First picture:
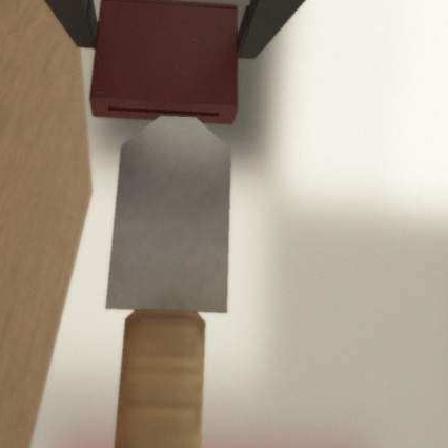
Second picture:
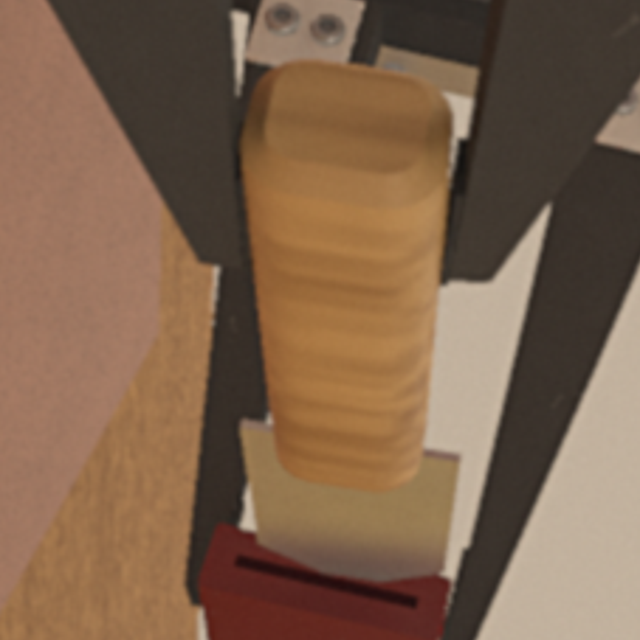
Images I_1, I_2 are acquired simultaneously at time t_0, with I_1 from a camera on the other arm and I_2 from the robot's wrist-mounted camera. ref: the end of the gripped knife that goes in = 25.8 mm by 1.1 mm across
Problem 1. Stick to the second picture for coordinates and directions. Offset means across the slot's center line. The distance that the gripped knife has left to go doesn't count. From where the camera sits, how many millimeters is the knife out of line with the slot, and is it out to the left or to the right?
3.6 mm, to the right
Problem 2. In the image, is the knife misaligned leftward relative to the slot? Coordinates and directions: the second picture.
No
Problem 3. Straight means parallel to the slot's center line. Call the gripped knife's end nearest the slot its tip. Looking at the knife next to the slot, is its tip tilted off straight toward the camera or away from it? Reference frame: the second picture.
Its tip is tilted off away from the camera.
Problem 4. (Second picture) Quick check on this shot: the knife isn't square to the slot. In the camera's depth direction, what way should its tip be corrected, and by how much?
Toward the camera, 4°
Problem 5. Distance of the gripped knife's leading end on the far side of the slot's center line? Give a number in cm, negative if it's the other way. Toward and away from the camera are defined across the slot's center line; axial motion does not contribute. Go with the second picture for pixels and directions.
0.04
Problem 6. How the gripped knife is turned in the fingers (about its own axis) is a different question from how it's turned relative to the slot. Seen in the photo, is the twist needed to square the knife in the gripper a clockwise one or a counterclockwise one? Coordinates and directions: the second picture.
It's a counterclockwise twist.
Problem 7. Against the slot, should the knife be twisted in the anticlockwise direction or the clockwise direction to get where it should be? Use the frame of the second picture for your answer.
clockwise
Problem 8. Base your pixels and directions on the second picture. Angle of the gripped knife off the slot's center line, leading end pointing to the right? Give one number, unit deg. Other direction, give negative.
2
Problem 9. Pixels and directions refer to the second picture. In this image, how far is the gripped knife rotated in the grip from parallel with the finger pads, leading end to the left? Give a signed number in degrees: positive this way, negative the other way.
-2
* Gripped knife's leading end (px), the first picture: x=178, y=117
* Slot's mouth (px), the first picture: x=164, y=111
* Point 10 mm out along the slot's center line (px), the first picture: x=161, y=149
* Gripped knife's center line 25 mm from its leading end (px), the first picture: x=171, y=220
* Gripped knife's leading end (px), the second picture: x=352, y=575
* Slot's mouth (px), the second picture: x=326, y=581
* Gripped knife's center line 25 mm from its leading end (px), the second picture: x=351, y=506
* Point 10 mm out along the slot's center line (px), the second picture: x=327, y=552
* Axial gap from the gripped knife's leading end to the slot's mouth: 0.18 cm
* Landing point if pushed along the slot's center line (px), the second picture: x=351, y=580
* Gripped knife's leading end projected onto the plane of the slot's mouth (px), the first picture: x=178, y=110
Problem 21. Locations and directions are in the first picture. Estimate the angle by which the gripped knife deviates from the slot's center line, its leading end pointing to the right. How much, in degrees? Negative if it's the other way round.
1
